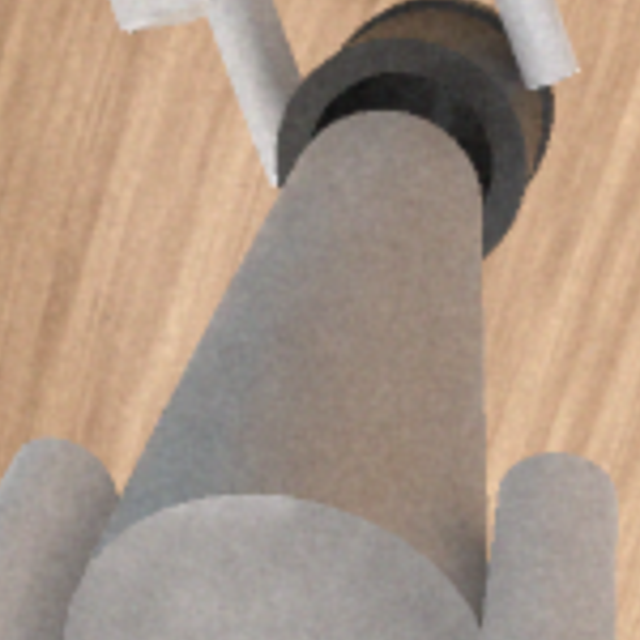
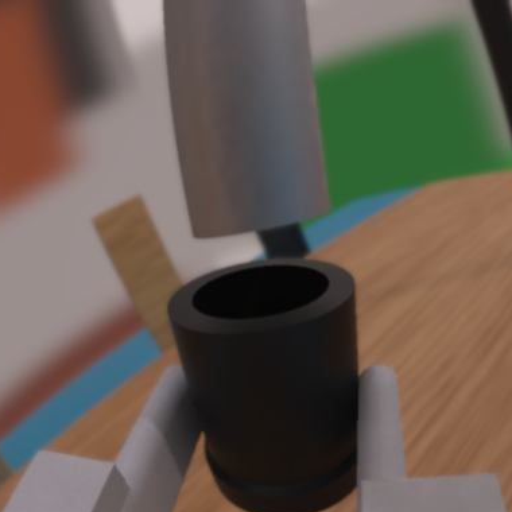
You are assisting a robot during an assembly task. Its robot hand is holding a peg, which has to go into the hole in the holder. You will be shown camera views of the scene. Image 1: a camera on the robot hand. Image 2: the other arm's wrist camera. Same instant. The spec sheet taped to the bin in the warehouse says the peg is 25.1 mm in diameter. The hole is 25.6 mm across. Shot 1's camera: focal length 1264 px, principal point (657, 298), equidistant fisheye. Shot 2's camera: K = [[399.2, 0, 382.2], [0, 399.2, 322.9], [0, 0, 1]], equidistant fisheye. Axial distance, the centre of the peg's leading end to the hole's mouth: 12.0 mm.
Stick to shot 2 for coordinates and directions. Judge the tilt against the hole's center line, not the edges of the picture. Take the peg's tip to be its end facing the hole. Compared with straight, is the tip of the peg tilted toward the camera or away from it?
The tip is tilted 4° toward the camera.
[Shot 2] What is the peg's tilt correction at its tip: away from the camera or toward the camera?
The tip needs 4° away from the camera.
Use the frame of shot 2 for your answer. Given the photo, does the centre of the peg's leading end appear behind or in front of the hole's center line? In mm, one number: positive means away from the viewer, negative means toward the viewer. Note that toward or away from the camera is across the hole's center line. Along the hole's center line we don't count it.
2.1
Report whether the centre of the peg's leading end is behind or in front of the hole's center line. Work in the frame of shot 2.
behind
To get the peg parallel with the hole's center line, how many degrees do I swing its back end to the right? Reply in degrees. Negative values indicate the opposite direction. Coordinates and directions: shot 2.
4
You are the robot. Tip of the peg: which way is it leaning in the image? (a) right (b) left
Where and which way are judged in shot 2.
a
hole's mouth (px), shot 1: (399, 165)
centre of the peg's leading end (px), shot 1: (383, 207)
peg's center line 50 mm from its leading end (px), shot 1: (345, 362)
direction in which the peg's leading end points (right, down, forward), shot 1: [-0.13, -0.34, 0.93]
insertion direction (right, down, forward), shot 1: [-0.03, -0.33, 0.94]
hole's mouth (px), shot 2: (259, 287)
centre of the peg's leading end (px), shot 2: (261, 220)
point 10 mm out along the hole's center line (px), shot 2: (253, 234)
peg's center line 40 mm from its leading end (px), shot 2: (234, 6)
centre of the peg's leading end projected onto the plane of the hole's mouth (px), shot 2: (268, 282)
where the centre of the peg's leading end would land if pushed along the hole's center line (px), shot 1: (399, 184)
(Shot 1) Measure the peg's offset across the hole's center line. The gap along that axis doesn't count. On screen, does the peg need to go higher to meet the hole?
Yes
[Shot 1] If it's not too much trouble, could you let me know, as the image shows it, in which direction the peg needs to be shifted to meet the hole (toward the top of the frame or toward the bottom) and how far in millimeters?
Toward the top of the frame, 2.6 mm
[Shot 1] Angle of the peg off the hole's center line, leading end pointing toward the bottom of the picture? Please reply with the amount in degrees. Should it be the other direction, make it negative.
-1
